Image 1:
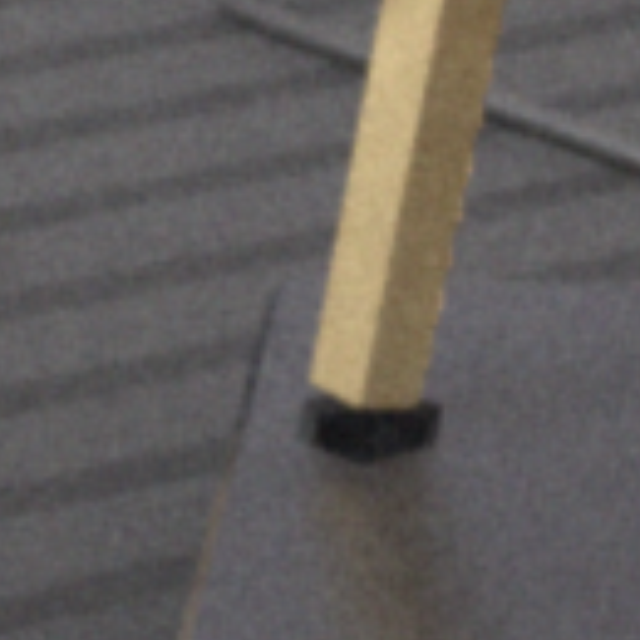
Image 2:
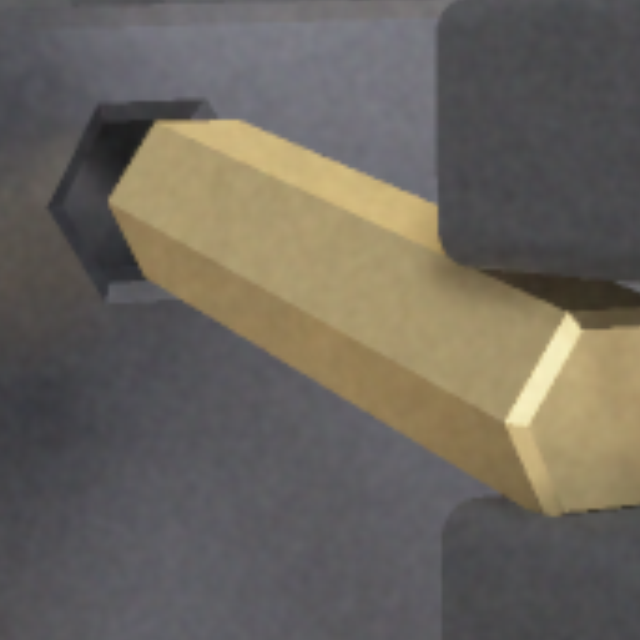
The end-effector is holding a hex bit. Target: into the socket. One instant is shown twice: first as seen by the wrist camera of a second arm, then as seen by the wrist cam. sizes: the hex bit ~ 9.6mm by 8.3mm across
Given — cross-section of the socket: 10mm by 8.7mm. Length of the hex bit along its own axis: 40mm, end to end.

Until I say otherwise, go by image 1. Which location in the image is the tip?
(366, 385)

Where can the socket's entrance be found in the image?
(369, 423)

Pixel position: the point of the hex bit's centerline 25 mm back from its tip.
(430, 74)

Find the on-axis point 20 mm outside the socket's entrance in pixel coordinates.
(367, 180)

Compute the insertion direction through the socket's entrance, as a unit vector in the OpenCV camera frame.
[0.02, 0.77, 0.64]

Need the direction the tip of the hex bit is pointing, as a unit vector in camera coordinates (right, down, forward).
[-0.17, 0.78, 0.60]

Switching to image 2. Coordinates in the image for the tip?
(187, 196)

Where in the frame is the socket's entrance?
(156, 200)

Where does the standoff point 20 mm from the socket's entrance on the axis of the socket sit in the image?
(305, 214)

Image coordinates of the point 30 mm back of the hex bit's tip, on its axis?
(483, 348)

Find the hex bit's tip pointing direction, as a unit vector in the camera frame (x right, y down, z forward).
[-0.46, -0.17, 0.87]

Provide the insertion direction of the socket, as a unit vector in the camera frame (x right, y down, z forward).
[-0.40, 0.01, 0.92]

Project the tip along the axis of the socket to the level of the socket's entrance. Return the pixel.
(168, 194)

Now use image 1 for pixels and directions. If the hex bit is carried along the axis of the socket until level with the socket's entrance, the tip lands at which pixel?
(366, 418)

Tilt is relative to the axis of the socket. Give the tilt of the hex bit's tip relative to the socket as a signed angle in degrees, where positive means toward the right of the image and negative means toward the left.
-11°

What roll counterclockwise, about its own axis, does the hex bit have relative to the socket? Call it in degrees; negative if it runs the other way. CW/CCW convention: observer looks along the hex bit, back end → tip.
-2

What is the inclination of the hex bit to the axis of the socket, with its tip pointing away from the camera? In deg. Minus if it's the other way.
-2

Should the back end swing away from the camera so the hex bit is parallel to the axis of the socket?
No

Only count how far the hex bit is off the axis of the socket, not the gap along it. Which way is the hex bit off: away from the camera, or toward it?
away

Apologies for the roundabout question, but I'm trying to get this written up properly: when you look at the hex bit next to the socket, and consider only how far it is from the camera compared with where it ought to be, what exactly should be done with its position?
Move it closer to the camera
